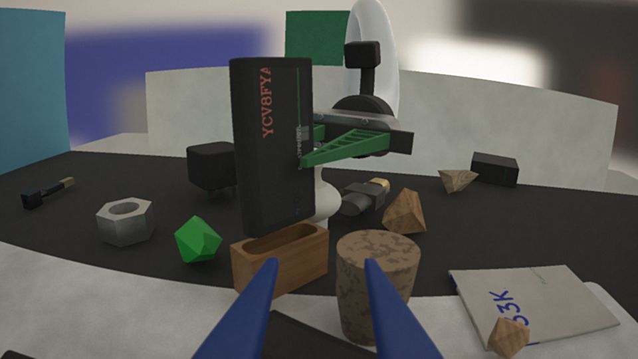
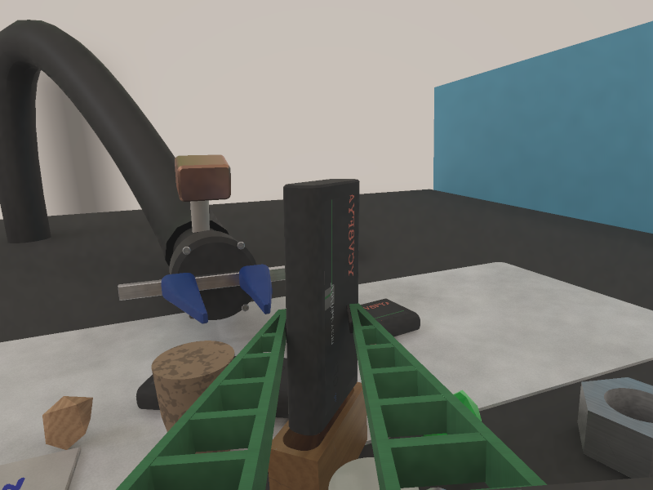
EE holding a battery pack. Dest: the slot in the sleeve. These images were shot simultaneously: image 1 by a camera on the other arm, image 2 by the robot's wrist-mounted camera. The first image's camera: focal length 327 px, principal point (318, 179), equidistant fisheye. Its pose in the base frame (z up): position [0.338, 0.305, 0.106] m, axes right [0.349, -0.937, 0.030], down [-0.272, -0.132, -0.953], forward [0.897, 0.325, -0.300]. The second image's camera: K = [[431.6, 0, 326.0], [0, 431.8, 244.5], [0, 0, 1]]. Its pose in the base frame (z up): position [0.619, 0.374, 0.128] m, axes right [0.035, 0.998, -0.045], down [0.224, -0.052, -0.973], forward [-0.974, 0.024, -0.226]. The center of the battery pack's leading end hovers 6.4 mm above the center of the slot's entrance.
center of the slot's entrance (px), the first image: (281, 237)
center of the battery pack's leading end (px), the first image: (281, 223)
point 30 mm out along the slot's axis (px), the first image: (280, 182)
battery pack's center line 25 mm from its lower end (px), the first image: (278, 176)
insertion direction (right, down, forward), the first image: [-0.03, 0.95, 0.30]
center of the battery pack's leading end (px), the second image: (326, 402)
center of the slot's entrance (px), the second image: (321, 411)
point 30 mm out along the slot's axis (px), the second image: (317, 340)
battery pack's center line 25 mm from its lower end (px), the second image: (325, 339)
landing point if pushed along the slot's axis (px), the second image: (326, 417)
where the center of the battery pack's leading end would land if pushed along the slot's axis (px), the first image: (281, 234)

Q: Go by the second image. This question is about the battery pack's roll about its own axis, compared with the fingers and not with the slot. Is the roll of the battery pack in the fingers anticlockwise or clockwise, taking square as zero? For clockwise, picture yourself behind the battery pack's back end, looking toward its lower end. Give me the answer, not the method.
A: clockwise

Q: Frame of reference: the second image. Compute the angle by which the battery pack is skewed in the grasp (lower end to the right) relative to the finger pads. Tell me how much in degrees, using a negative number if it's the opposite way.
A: -4

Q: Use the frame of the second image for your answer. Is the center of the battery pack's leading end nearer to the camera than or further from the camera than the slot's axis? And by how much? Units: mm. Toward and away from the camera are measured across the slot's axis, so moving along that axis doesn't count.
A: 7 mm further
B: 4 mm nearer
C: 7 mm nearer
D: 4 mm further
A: B

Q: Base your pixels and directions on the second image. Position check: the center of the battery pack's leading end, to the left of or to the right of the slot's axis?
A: right

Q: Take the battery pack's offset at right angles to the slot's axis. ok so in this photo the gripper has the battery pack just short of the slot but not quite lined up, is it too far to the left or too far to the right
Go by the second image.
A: too far to the right

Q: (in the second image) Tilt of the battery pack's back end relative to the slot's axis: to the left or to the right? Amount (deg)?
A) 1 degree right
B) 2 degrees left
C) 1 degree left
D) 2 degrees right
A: D

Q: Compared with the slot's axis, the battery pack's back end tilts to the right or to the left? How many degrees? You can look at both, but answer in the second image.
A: 2 degrees right

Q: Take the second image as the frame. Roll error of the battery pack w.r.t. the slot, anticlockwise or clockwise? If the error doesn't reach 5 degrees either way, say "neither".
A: neither

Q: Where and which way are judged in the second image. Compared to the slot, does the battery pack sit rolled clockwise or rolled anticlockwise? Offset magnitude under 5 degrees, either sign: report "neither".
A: neither

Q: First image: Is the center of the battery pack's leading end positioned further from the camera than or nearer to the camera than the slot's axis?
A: further
